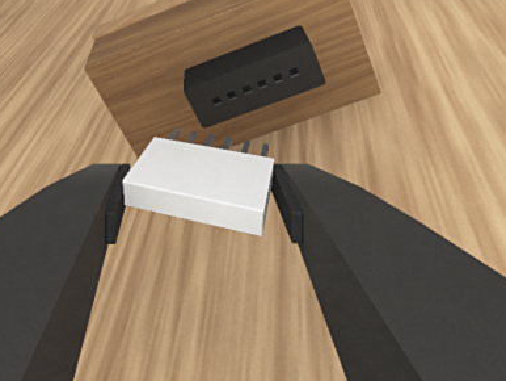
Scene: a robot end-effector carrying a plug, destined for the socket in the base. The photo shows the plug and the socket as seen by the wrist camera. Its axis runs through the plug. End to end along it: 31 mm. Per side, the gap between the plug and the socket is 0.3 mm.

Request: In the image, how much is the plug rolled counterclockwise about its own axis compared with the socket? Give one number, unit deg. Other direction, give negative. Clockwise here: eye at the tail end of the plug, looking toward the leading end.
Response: -24

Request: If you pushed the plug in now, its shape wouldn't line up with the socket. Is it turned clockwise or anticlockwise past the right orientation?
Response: It's turned clockwise past it.

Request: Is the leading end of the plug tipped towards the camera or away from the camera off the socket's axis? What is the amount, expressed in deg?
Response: 15° away

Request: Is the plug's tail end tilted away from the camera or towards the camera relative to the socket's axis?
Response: Towards

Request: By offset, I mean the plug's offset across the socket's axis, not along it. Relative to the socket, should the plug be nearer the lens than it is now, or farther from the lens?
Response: Nearer

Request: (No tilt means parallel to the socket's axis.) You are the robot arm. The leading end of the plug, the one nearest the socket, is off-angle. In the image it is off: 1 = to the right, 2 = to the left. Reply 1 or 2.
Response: 1

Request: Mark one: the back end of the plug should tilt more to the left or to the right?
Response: right

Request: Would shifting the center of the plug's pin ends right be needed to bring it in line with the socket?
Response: Yes
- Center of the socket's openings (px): [254, 87]
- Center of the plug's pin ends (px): [220, 138]
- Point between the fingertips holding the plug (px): [200, 175]
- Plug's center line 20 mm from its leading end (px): [202, 178]
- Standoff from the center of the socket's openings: 15.8 mm
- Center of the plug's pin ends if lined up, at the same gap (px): [262, 119]
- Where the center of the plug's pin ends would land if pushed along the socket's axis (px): [216, 104]
